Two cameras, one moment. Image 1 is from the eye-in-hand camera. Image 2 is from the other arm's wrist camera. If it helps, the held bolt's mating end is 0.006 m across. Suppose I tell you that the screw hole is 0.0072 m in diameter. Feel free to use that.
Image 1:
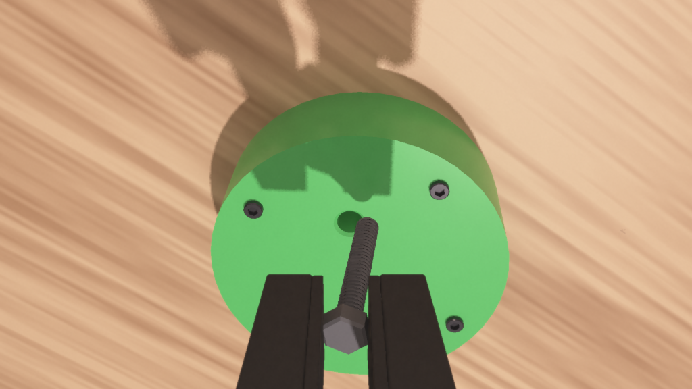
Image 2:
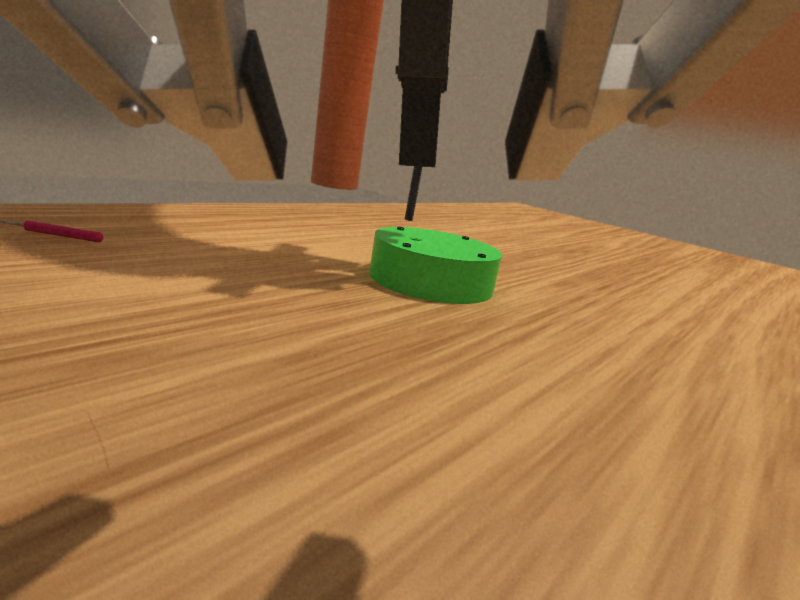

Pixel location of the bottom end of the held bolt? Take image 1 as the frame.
(367, 226)
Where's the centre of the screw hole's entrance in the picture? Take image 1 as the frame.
(349, 223)
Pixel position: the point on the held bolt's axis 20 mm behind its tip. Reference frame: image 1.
(357, 275)
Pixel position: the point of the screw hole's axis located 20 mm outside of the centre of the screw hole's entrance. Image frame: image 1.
(345, 268)
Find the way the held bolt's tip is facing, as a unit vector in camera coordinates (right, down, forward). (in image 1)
[0.15, -0.54, 0.83]
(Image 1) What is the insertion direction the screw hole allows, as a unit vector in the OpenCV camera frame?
[0.06, -0.53, 0.85]
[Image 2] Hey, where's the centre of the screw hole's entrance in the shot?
(415, 239)
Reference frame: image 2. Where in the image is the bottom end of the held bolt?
(408, 219)
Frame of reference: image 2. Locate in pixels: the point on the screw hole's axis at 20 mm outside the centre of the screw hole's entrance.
(420, 208)
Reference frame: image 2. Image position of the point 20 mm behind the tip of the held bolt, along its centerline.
(414, 189)
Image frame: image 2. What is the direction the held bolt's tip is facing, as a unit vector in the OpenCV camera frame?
[-0.16, 0.89, 0.42]
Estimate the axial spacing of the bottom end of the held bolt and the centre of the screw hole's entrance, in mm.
10.7
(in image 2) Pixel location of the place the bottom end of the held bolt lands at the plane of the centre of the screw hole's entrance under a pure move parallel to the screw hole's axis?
(405, 235)
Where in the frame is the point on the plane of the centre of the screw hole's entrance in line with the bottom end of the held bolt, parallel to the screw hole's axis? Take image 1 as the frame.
(369, 203)
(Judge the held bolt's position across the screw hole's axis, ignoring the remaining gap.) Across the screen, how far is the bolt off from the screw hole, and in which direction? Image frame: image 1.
4.7 mm to the right
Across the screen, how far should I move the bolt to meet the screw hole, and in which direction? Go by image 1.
4.7 mm to the left
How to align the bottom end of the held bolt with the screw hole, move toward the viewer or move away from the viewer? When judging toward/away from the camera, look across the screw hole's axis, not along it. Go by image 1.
Away
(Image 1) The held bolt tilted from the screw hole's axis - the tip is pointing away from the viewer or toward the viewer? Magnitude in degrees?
1° toward
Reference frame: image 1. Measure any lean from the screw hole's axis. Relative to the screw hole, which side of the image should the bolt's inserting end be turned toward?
Left
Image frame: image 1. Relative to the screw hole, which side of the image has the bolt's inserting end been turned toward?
Right
